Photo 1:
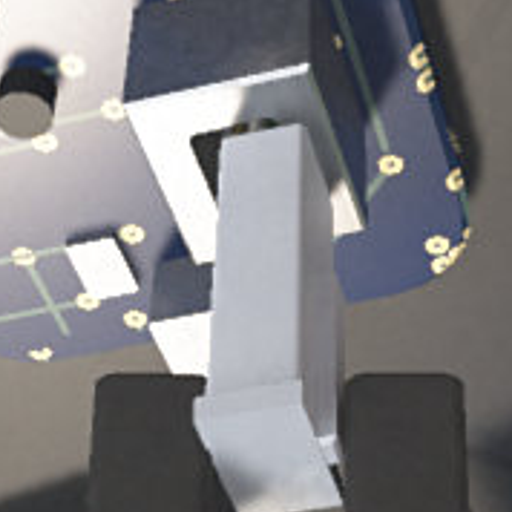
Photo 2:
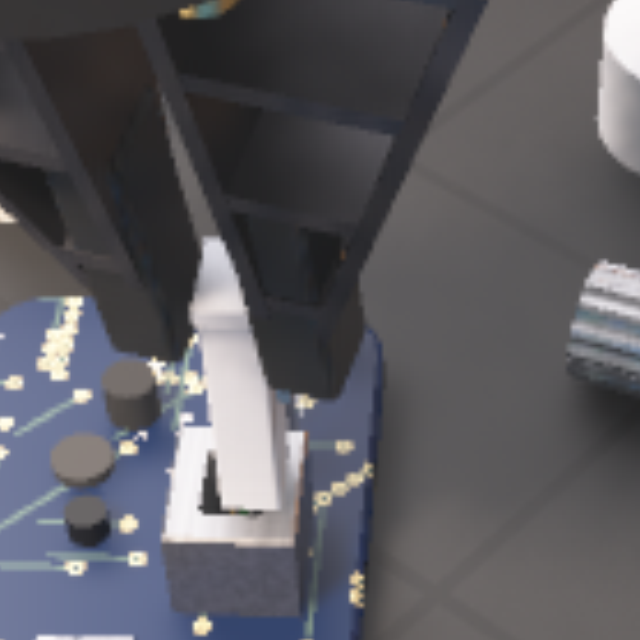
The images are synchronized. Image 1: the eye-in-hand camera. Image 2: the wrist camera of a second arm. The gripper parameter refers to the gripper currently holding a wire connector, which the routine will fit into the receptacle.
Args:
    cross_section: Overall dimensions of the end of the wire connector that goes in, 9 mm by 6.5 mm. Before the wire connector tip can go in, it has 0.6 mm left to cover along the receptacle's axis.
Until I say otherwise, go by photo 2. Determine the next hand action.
Shift the wire connector 2.2 mm to the left and 0.6 mm away from the viewer. Then push it straight in.

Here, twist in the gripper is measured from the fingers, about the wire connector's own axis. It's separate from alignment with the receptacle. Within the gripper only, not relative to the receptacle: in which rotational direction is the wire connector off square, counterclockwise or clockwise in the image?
Counterclockwise
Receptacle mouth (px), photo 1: (248, 172)
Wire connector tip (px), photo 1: (278, 173)
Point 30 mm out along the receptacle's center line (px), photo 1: (234, 483)
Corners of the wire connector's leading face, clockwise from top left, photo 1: (219, 137), (304, 119), (334, 208), (253, 224)
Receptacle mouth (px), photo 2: (235, 482)
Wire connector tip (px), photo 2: (256, 480)
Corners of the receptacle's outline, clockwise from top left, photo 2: (208, 449), (272, 451), (263, 516), (197, 514)
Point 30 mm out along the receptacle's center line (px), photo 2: (209, 263)
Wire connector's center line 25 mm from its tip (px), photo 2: (236, 300)
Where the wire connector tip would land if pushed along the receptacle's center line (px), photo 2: (256, 484)
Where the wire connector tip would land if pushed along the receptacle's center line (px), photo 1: (278, 167)
